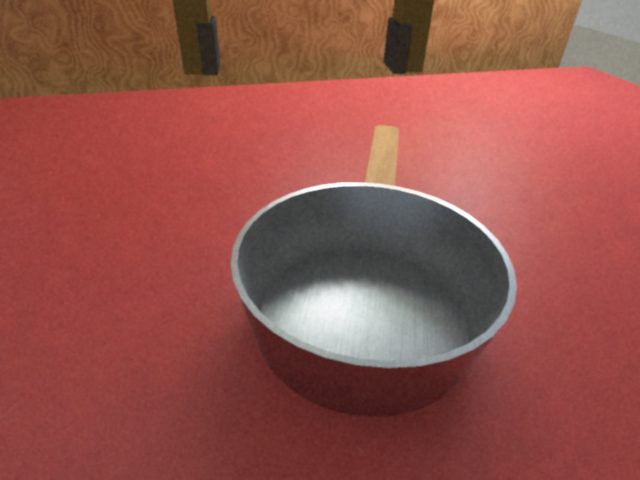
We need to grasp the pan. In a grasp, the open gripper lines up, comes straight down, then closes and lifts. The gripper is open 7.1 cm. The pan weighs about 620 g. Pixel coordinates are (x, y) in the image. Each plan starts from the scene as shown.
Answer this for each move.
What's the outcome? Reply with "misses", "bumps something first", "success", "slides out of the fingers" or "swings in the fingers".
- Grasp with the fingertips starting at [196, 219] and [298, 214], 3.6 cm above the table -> bumps something first
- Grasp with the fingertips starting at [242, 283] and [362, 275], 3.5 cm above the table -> bumps something first
